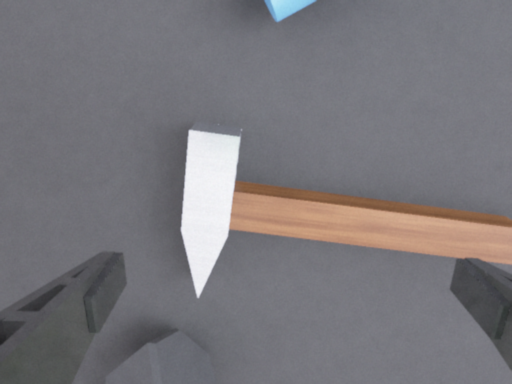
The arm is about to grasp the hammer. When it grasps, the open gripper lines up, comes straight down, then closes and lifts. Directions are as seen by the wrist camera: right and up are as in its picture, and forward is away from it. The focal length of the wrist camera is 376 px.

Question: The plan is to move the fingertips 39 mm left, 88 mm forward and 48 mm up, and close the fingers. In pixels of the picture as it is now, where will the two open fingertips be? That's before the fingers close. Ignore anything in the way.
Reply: (108, 139) and (285, 142)

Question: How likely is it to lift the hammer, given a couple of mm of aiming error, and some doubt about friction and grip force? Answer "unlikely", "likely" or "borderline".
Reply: likely

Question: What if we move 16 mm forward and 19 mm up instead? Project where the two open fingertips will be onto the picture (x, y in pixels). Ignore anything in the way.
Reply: (142, 198) and (426, 203)

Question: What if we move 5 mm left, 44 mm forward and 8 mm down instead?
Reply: (153, 264) and (381, 268)
